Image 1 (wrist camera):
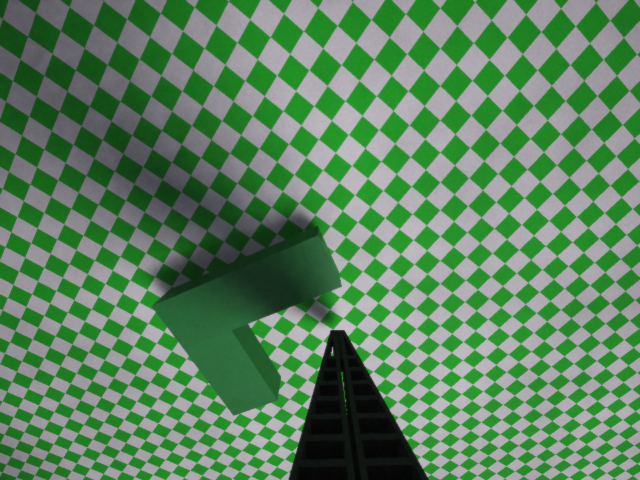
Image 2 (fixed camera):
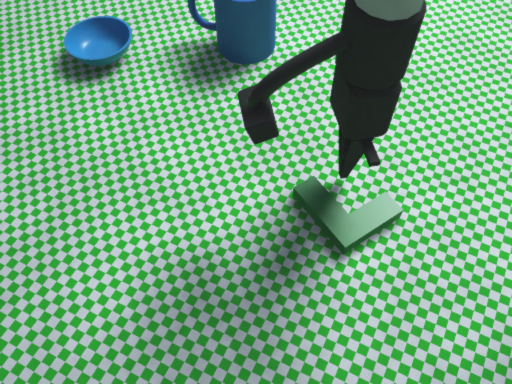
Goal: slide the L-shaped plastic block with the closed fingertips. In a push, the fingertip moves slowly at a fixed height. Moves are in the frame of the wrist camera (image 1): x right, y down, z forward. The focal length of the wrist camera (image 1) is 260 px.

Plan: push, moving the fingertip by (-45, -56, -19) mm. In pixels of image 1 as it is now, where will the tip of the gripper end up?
(239, 226)

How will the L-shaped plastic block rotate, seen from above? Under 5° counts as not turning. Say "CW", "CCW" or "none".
CCW
